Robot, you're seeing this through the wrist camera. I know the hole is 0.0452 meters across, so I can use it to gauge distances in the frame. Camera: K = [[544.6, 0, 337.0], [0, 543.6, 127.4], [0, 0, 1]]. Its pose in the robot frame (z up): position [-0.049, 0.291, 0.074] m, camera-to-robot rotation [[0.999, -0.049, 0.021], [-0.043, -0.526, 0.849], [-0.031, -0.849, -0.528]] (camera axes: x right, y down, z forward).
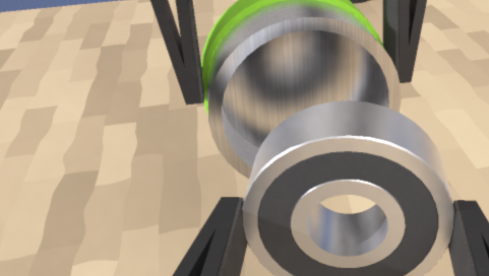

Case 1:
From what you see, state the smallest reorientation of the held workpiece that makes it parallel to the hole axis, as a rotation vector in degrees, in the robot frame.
[-1, 0, 14]
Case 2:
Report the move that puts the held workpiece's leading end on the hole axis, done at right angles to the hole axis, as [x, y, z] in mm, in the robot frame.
[-4.3, -0.6, 6.4]
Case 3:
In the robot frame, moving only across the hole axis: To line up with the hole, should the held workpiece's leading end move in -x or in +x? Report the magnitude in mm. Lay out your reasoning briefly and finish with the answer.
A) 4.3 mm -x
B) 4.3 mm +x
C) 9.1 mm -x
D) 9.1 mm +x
Move right ≈ -2.5 mm, along [0.95, 0.18, 0.27]
Move away from the camera ≈ -7.3 mm, along [0.27, 0.02, -0.96]
x: -2.5 × 0.95 + -7.3 × 0.27 = -4.3 mm
Answer: A
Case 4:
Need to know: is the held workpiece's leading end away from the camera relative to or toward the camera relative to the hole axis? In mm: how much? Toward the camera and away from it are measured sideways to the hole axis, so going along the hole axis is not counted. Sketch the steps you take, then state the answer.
Leading end at (348, 185), hole at (308, 111)
Gap along the axis ≈ 26.6 mm
Pushed straight in, it lands at (325, 129)
Its miss has a component of 23.4 px away from the camera
Scale that way ≈ 3.18 px/mm
Offset = 23.4 / 3.18 = 7.4 mm
Answer: Away, 7.4 mm
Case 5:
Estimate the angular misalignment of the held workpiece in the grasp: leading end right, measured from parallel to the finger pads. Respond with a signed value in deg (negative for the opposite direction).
0
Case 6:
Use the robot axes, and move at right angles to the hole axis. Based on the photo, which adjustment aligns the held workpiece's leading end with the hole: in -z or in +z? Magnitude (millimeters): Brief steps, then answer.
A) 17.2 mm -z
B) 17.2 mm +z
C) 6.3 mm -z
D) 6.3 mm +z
Move right ≈ -2.5 mm, along [0.95, 0.18, 0.27]
Move away from the camera ≈ -7.3 mm, along [0.27, 0.02, -0.96]
z: -2.5 × 0.27 + -7.3 × -0.96 = 6.3 mm
Answer: D
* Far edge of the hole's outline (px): (333, 174)
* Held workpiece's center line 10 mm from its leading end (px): (347, 213)
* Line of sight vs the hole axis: 29 degrees
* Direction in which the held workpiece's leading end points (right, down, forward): [0.02, -0.51, 0.86]
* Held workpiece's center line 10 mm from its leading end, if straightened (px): (359, 211)
